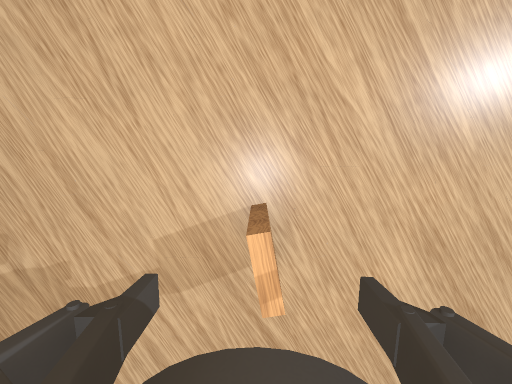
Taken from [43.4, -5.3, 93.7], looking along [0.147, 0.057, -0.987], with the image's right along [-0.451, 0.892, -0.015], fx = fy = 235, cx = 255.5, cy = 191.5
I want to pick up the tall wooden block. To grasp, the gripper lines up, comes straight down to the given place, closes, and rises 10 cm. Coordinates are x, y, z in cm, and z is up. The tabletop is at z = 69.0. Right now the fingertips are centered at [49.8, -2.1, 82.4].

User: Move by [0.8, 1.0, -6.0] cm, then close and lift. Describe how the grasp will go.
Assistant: It's held firmly, and lifts cleanly.
